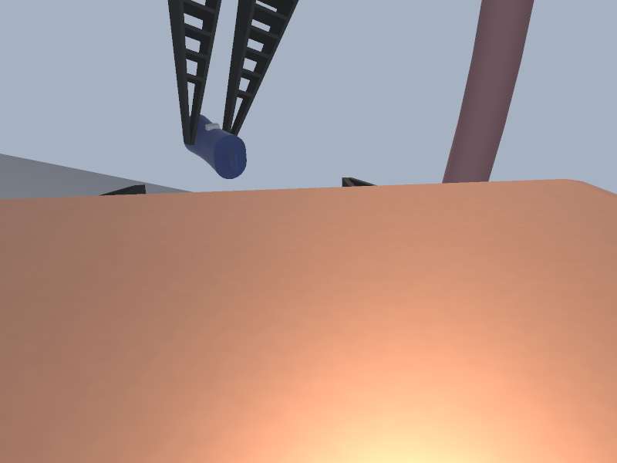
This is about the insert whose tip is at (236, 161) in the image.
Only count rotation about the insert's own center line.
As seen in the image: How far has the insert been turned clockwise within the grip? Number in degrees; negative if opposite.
-23

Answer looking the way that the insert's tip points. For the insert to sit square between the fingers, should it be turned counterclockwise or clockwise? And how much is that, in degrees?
23 degrees counterclockwise
